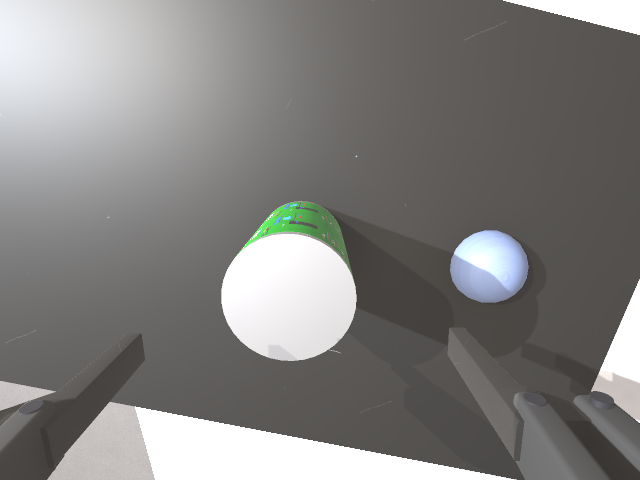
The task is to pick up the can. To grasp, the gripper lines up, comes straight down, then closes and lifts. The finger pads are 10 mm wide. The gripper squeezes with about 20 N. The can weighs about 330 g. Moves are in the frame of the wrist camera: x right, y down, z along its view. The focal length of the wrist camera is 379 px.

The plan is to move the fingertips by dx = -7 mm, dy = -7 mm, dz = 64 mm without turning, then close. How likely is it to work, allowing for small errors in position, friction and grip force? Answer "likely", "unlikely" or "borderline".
likely

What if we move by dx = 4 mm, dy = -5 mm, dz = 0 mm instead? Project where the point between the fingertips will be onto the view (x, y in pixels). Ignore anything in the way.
(307, 329)

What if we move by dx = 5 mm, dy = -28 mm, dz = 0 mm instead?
(309, 263)

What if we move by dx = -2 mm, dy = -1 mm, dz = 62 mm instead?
(299, 309)

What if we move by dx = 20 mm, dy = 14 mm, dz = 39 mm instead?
(345, 352)
